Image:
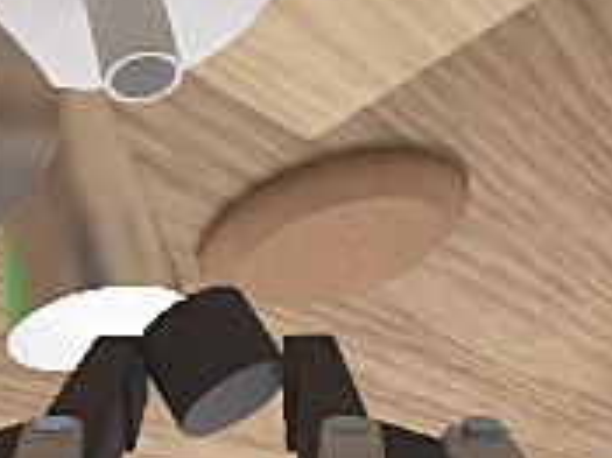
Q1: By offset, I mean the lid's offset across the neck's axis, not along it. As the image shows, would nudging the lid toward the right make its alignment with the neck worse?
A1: No
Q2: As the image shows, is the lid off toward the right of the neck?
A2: No
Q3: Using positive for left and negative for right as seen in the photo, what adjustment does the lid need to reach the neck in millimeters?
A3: -2.5 mm
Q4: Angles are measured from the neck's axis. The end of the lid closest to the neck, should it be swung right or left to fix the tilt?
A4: It should be swung right.
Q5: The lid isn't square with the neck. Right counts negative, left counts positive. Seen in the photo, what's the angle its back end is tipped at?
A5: -16°
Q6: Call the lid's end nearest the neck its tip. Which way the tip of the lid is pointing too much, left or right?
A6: It points too much to the left.
